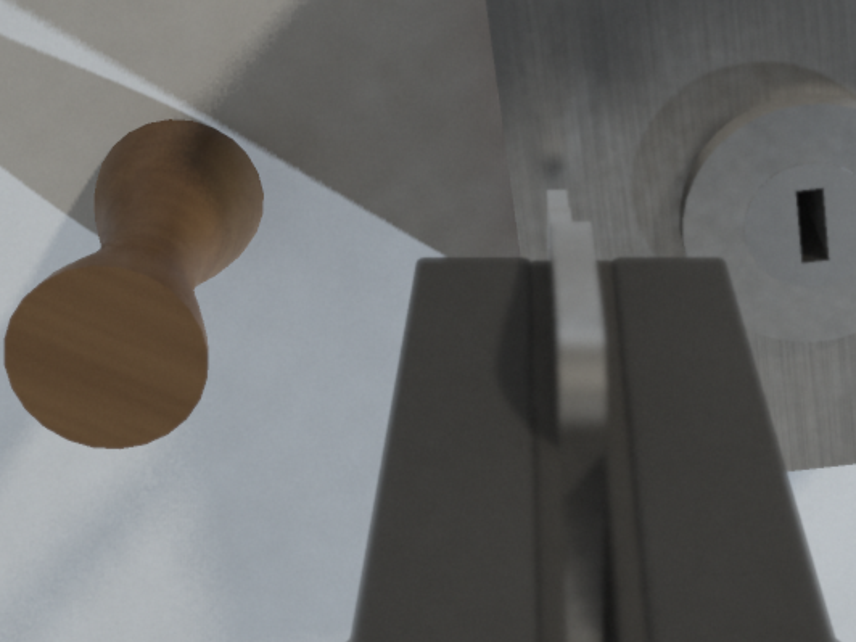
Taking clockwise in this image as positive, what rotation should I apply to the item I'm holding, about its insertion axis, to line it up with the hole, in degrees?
-7°

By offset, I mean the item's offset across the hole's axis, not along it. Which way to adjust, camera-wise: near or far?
Far.

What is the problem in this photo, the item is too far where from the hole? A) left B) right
A
